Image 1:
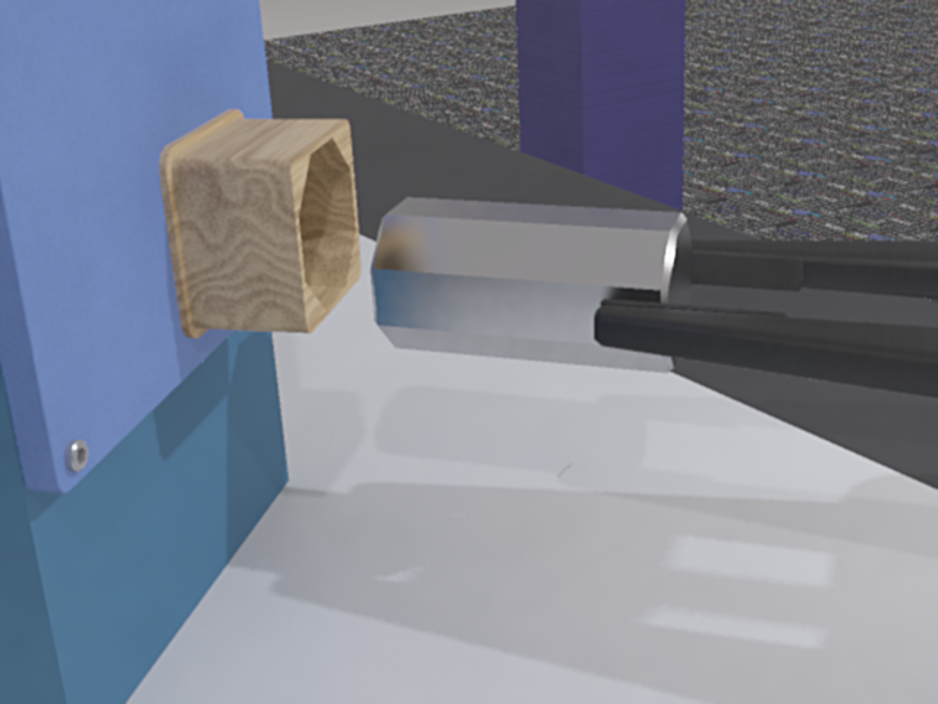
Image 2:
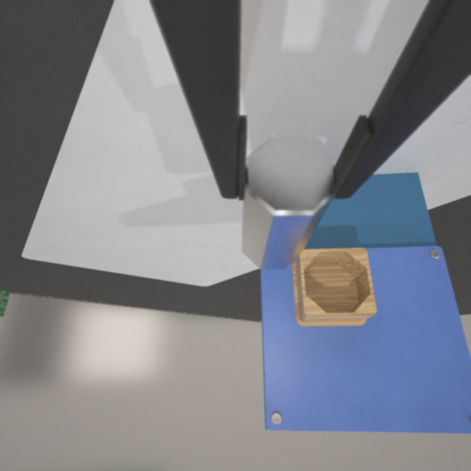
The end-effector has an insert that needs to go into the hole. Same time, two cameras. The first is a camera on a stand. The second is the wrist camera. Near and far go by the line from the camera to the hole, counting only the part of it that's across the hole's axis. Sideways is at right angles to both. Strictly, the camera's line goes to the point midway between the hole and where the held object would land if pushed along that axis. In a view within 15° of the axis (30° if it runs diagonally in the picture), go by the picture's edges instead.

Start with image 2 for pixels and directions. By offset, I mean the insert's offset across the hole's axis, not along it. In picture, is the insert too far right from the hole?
No

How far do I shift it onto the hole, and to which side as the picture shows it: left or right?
38 mm to the right

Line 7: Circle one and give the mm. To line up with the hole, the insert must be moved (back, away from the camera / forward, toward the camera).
Forward, toward the camera, 8 mm

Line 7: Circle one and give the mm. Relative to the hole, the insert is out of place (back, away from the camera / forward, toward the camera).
Back, away from the camera, 8 mm

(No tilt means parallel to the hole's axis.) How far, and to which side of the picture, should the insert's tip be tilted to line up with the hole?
4.6° to the right

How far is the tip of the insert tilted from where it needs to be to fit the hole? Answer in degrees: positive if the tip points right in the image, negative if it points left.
-4.6°

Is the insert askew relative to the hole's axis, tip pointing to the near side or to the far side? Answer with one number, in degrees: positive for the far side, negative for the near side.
-2.3

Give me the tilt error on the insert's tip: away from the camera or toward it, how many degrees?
Toward the camera, 2.3°

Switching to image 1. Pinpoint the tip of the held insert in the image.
(396, 272)

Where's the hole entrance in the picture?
(329, 223)

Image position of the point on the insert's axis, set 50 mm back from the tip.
(610, 288)

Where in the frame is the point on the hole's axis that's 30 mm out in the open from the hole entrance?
(474, 227)

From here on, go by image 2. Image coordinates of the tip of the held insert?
(271, 241)

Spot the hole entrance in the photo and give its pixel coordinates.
(336, 280)

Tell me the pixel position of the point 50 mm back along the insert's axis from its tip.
(284, 194)

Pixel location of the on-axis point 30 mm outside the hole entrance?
(350, 263)

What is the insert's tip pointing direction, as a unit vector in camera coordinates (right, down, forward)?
[0.00, 0.38, 0.92]

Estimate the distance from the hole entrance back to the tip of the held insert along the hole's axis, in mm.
3 mm

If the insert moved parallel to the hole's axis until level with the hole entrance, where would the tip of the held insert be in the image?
(271, 243)

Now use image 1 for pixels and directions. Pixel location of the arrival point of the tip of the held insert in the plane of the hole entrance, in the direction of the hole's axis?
(383, 272)
